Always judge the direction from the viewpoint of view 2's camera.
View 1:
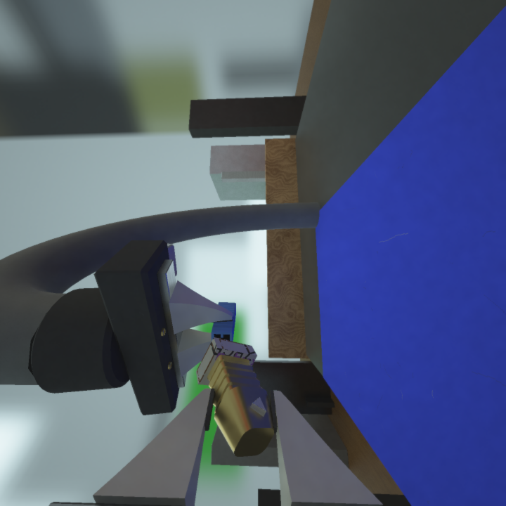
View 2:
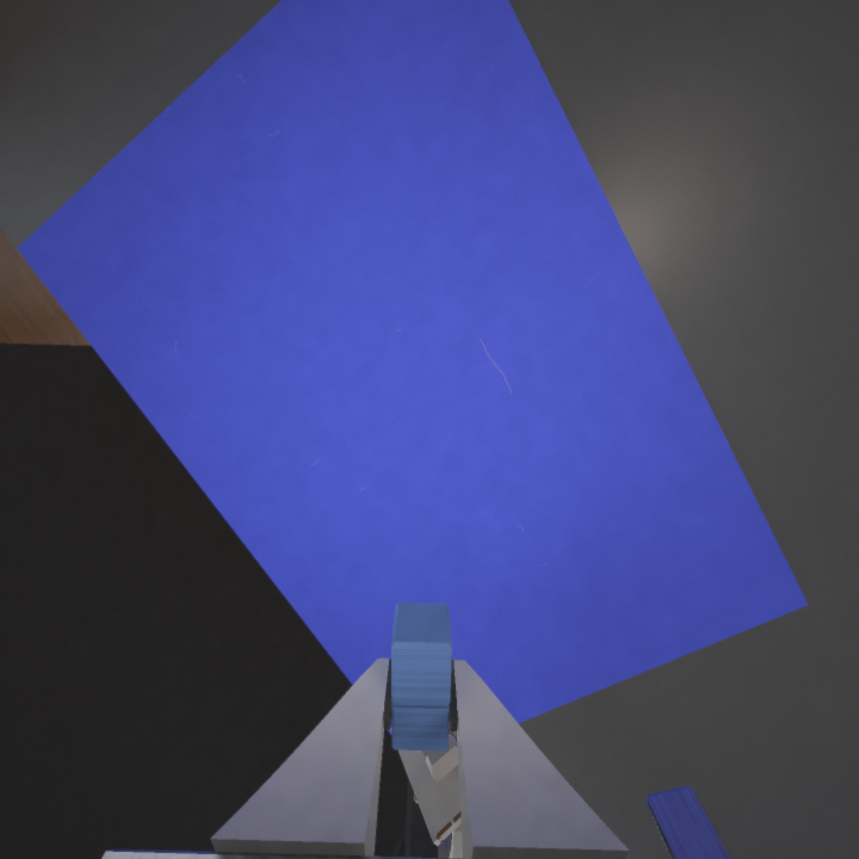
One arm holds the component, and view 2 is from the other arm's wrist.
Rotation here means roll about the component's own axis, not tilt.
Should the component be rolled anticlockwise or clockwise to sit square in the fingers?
Clockwise
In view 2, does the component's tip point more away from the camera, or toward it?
Toward
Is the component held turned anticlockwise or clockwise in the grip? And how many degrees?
Anticlockwise, 27.1°
